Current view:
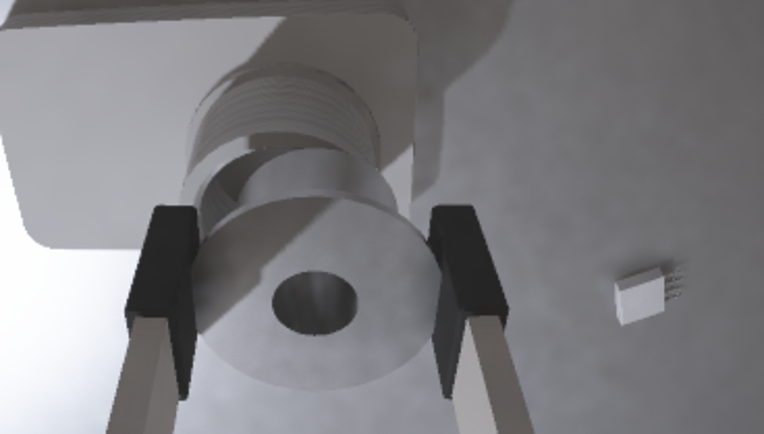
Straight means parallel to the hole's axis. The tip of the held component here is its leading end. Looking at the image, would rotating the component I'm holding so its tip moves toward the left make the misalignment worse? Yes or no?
No
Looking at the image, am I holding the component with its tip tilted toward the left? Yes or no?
No
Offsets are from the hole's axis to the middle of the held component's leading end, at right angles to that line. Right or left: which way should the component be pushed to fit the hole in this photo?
It should be pushed to the left.
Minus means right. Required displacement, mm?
7.0 mm
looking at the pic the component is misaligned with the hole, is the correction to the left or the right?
to the left
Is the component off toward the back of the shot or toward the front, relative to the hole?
Toward the front
